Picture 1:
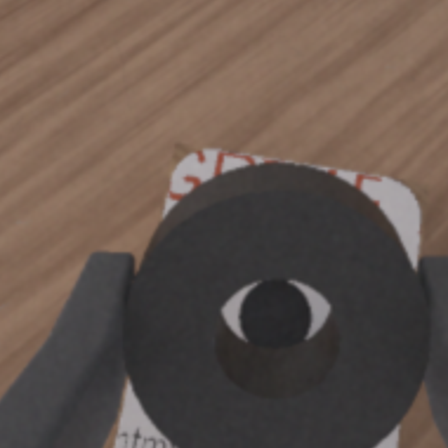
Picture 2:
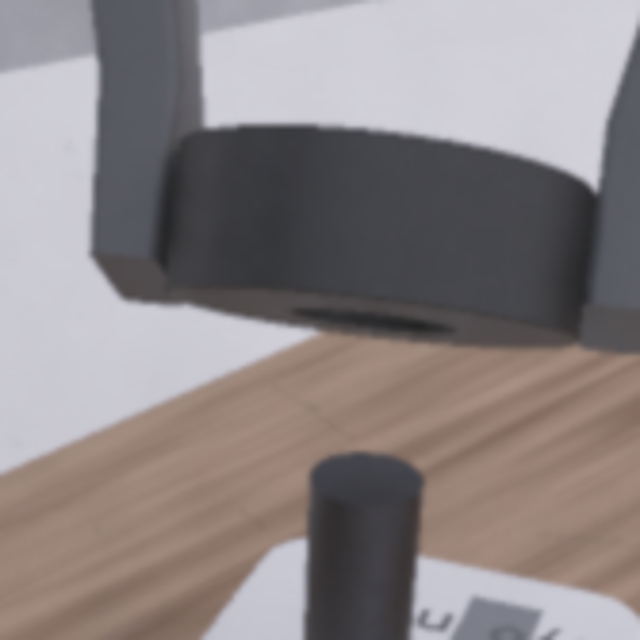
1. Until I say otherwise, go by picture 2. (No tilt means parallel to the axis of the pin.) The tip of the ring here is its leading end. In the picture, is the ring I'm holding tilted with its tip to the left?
Yes
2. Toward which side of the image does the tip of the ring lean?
Left
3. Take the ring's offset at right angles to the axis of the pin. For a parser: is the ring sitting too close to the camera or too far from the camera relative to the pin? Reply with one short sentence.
It is too close to the camera.
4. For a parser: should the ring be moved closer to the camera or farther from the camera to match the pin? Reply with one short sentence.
It should be moved farther from the camera.
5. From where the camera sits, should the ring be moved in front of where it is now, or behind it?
behind
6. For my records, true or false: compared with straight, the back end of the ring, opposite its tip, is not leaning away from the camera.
False
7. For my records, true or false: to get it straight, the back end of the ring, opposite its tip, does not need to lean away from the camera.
True
